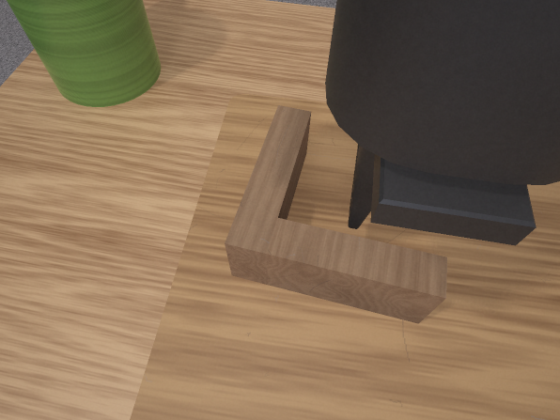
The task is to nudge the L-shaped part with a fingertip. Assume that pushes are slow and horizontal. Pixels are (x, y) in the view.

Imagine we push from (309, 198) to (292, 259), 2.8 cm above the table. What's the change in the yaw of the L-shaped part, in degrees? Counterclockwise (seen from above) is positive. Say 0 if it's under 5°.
0
